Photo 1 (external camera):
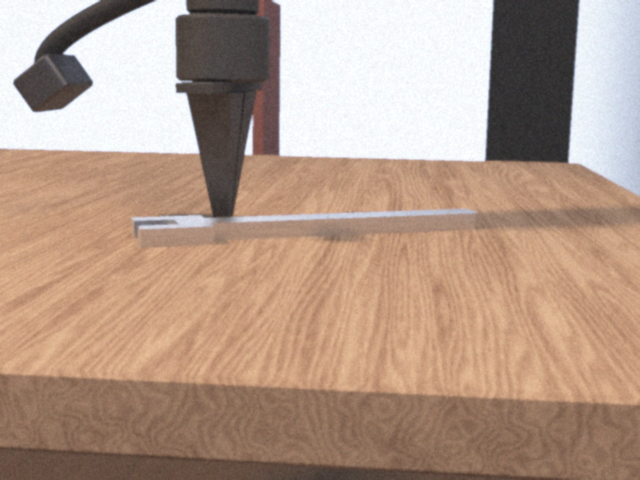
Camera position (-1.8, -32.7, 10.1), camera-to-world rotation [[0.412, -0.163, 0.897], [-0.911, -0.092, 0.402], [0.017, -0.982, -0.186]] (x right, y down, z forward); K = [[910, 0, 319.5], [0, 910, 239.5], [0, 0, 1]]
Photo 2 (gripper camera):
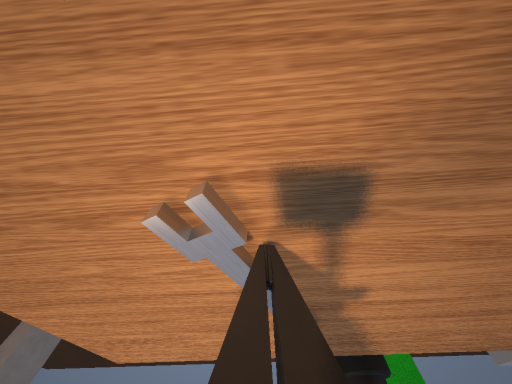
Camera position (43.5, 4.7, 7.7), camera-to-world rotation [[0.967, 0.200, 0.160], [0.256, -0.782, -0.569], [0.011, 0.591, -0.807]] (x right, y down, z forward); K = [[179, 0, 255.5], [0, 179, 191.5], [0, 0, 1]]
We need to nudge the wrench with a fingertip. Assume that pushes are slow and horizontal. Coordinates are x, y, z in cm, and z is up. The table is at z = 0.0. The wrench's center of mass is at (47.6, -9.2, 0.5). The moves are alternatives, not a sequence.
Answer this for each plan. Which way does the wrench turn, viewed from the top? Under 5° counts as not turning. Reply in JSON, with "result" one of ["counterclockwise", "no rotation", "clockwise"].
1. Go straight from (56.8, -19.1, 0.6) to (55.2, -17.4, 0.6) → {"result": "no rotation"}
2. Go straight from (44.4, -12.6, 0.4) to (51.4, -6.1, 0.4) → {"result": "counterclockwise"}
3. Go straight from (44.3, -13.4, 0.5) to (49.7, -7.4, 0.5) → {"result": "counterclockwise"}
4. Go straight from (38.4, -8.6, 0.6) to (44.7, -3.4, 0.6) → {"result": "clockwise"}
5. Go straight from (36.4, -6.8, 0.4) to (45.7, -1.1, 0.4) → {"result": "clockwise"}
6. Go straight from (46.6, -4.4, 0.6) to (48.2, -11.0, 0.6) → {"result": "no rotation"}
